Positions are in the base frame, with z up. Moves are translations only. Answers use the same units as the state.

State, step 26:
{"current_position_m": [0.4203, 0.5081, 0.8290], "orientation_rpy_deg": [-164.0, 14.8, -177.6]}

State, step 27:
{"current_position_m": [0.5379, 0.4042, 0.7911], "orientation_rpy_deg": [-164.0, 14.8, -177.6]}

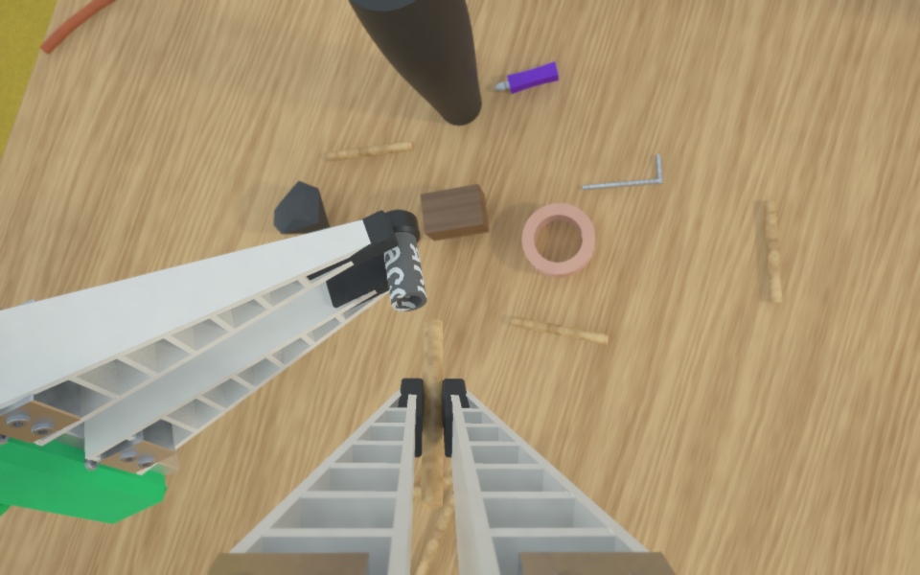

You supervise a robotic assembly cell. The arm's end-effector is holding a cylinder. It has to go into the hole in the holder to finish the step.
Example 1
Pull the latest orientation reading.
[-164.0, 14.8, -177.6]
